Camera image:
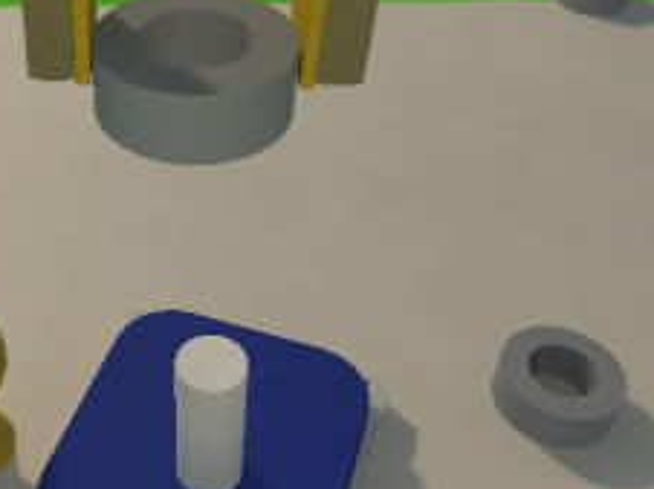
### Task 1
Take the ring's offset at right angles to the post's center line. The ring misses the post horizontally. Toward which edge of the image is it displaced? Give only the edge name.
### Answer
left
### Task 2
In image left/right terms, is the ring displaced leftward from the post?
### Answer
Yes
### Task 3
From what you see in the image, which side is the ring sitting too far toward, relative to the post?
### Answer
The left
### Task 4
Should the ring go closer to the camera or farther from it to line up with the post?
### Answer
Farther
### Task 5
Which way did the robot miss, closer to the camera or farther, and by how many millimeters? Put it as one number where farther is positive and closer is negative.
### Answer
-5.1 mm
